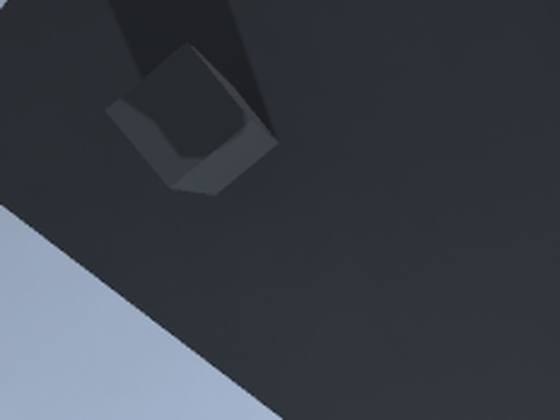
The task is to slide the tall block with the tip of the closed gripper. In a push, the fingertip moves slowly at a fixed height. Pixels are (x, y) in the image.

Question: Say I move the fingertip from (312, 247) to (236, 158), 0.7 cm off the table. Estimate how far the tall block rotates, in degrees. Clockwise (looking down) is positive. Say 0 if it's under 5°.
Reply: 0
